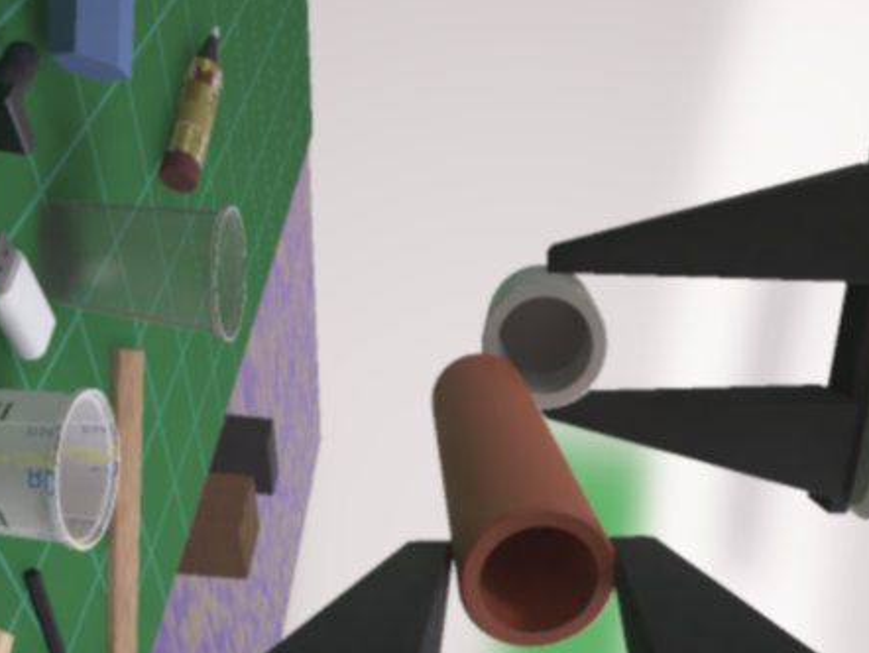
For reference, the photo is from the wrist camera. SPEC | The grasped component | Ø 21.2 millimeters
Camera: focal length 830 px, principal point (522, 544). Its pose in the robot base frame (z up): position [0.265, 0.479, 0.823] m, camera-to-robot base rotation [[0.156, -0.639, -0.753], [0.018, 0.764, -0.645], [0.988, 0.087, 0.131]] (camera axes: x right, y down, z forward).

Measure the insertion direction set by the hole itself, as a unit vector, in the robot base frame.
[-0.42, -0.90, 0.08]
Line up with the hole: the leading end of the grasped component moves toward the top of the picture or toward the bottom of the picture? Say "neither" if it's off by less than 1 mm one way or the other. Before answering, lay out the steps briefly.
Tip at (479, 401), hole at (544, 346)
Gap along the axis ≈ 6.8 mm
Pushed straight in, it lands at (481, 393)
Its miss has a component of 47.3 px toward the bottom of the picture
Scale that way ≈ 4.45 px/mm
Offset = 47.3 / 4.45 = 10.6 mm
Final answer: up
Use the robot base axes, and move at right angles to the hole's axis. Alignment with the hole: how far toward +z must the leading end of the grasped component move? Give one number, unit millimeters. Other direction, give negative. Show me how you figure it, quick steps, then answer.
Move to the right ≈ 14.3 mm, along [0.16, 0.02, 0.99]
Move toward the bottom of the picture ≈ -10.6 mm, along [-0.89, 0.43, 0.13]
z: 14.3 × 0.99 + -10.6 × 0.13 = 12.8 mm
Final answer: +12.8
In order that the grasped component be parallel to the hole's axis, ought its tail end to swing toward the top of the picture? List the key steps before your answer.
Tip at (479, 401)
50 mm back along its center line: (507, 485)
If it were straight, that would be at (465, 478)
The difference has a component of 7.8 px toward the bottom of the picture
At about 5.71 px/mm, that's 7.8 / 5.71 = 1.4 mm
Its tail end leans asin(1.4 / 50) = 2° that way, so its tip points toward the top of the picture
Final answer: yes
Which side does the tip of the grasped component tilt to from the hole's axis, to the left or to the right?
left
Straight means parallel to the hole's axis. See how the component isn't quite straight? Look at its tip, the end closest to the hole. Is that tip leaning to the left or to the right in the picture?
Left
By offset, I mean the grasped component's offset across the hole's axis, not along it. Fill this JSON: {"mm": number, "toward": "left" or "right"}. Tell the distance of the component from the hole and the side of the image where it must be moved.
{"mm": 14.3, "toward": "right"}
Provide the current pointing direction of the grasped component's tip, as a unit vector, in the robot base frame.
[-0.42, -0.91, -0.06]
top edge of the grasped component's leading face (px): (478, 353)
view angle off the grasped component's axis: 17 deg
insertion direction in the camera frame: [0.00, -0.41, 0.91]
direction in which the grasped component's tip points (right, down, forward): [-0.14, -0.43, 0.89]
